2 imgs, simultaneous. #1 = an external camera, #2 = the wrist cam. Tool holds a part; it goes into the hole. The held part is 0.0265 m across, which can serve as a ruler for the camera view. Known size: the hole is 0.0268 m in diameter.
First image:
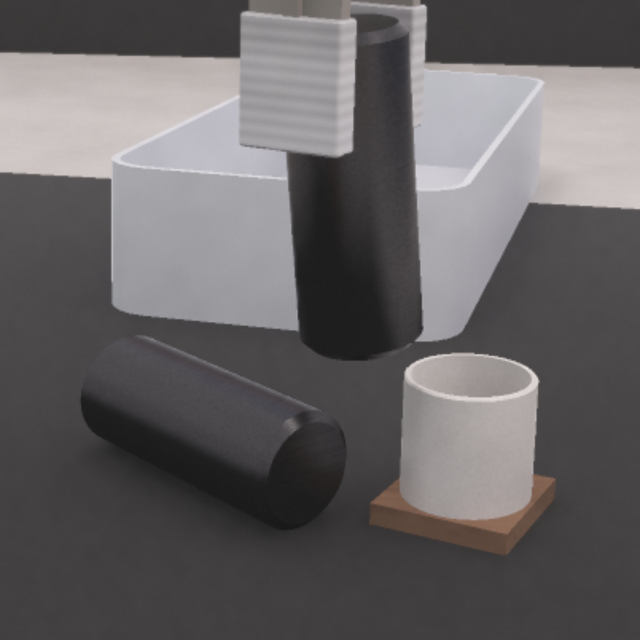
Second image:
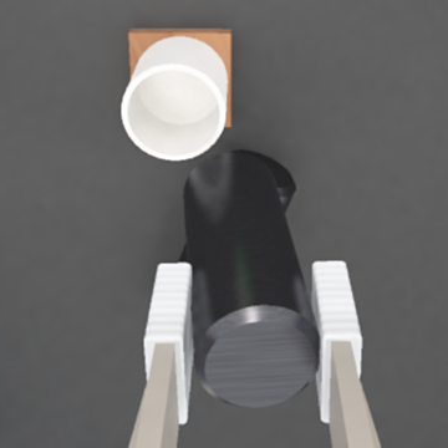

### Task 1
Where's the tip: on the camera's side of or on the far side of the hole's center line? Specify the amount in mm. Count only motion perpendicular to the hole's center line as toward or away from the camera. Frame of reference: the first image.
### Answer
Camera's side, 7.3 mm
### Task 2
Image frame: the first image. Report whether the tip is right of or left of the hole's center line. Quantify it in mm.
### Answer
Left, 24.1 mm
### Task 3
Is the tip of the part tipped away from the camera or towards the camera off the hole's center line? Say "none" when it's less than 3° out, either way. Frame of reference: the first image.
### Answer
Away
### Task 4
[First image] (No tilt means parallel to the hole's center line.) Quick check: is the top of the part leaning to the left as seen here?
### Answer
Yes.
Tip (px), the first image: [361, 339]
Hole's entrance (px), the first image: [471, 375]
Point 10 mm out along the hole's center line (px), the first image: [473, 331]
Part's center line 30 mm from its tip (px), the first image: [353, 205]
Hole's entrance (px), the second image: [173, 113]
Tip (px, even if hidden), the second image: [229, 190]
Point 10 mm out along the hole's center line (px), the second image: [170, 127]
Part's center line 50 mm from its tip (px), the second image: [250, 305]
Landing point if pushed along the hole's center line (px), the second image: [230, 174]
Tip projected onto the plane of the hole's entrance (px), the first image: [360, 382]
